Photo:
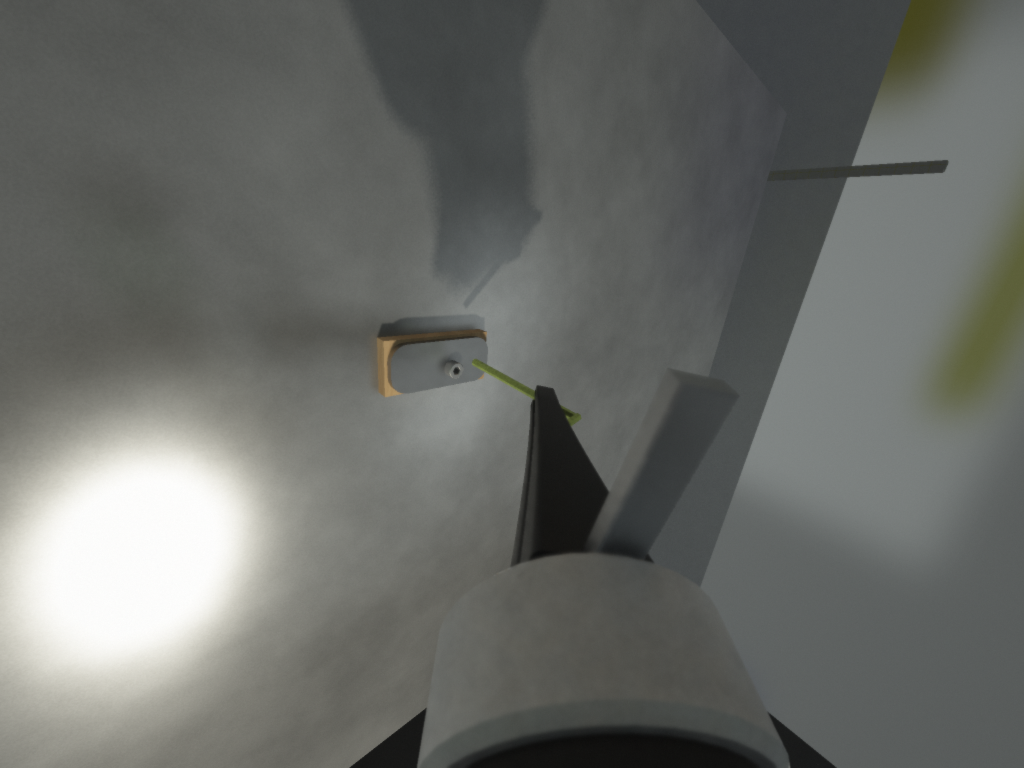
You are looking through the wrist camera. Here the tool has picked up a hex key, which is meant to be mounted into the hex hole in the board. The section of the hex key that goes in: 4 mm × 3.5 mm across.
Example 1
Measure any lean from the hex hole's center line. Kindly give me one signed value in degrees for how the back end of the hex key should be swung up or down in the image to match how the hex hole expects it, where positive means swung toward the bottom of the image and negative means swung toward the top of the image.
-3°
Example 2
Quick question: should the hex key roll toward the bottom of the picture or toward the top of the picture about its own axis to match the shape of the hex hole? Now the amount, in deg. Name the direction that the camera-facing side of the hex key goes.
Hard to tell from this view: somewhere between 13 degrees up and 29 degrees down. A closer look or another angle would help.
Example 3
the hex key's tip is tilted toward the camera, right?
yes
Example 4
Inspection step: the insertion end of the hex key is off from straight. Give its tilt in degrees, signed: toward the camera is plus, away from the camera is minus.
17°
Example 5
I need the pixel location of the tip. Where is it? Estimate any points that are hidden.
(473, 361)
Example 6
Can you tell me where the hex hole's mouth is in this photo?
(456, 370)
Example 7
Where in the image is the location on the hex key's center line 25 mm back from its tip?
(510, 381)
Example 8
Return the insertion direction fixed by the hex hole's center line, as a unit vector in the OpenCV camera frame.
[-0.66, -0.32, 0.68]
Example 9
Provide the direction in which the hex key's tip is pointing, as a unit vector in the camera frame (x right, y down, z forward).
[-0.78, -0.44, 0.44]
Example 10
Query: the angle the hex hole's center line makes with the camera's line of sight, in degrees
39
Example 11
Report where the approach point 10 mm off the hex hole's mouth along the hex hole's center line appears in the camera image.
(467, 376)
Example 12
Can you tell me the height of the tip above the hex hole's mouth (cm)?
1.00
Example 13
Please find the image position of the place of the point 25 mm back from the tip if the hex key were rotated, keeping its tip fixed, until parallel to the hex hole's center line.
(503, 375)
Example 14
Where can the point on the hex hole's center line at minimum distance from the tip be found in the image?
(467, 376)
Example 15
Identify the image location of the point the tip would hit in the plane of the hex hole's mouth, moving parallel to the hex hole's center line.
(463, 356)
